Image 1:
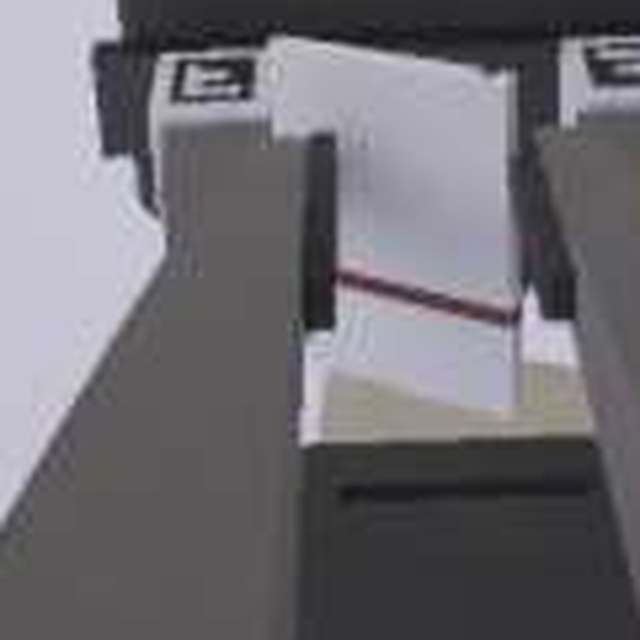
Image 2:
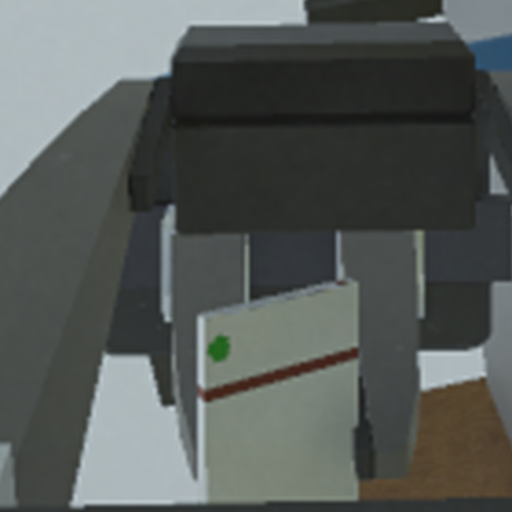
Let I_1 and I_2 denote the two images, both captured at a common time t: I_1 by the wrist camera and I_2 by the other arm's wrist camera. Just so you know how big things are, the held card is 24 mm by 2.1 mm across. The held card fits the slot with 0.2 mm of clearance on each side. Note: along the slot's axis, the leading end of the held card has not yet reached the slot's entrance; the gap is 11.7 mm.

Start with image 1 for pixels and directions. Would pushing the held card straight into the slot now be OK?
Not yet. Swing the held card's rear end 3° to the near side, pivoting on its leading end. Roll it 32° counterclockwise, as seen from its rear end. Move the held card 5.9 mm right. Then guide it straight in.

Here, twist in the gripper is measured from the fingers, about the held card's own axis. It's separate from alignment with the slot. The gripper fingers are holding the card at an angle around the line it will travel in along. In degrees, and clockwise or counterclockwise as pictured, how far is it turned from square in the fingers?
32 degrees, clockwise

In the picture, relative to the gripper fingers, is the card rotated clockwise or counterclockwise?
It's rotated clockwise.
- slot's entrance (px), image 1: (466, 489)
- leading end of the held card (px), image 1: (401, 383)
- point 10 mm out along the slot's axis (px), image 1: (465, 399)
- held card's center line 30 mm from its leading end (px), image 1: (387, 78)
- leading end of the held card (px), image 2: (280, 297)
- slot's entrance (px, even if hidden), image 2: (323, 210)
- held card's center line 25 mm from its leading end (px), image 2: (281, 479)
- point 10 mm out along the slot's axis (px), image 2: (324, 283)
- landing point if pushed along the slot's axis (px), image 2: (278, 212)
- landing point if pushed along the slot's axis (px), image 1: (404, 490)

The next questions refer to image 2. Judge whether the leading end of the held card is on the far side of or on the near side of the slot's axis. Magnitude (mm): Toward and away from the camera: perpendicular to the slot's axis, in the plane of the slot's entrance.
near side, 0.3 mm
